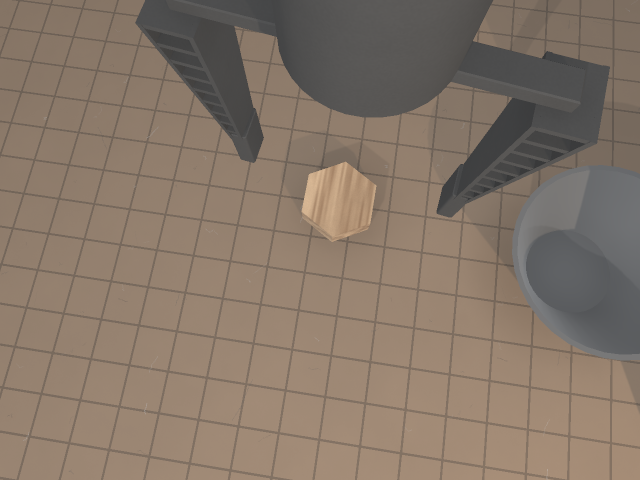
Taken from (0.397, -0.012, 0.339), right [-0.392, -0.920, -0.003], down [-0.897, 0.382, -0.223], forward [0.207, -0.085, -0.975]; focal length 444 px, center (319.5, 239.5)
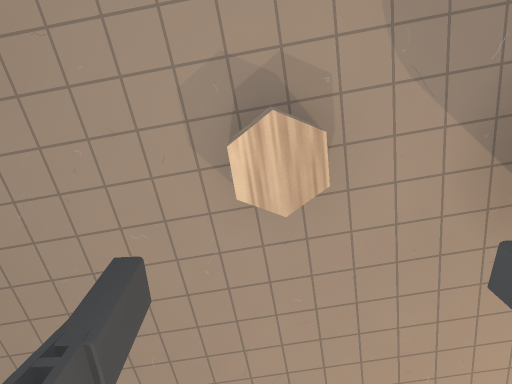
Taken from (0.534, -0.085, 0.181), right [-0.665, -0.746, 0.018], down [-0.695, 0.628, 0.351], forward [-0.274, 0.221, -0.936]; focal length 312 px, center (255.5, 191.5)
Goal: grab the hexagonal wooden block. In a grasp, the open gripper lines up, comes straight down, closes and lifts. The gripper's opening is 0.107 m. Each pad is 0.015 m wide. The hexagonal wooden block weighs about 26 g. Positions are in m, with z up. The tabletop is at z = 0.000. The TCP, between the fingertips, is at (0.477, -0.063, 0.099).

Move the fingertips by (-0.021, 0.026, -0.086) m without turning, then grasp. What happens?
The fingers miss it, and close on air.

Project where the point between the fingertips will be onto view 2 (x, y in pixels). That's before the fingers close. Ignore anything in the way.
(278, 234)
